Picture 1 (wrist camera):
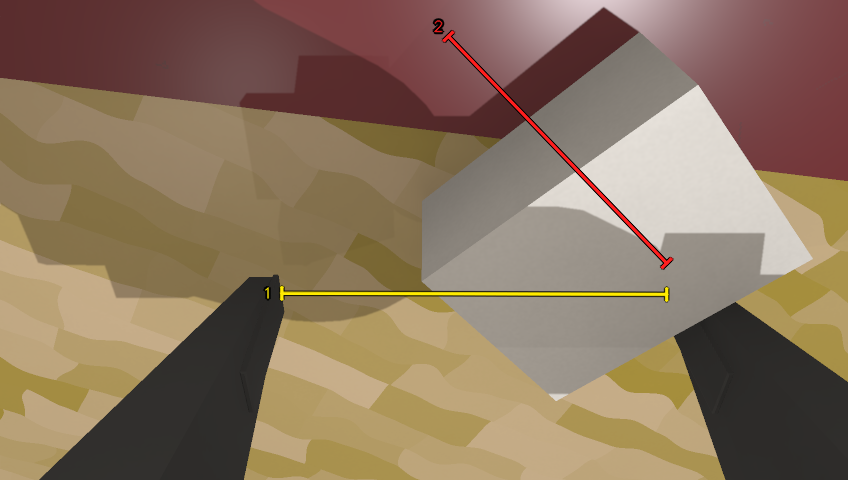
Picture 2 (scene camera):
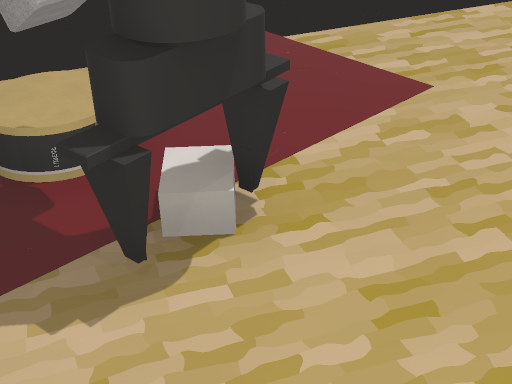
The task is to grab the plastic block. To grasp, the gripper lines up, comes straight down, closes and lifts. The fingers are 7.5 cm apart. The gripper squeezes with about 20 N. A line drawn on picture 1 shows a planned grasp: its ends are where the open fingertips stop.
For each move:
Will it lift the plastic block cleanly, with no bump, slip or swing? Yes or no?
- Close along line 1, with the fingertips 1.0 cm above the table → No
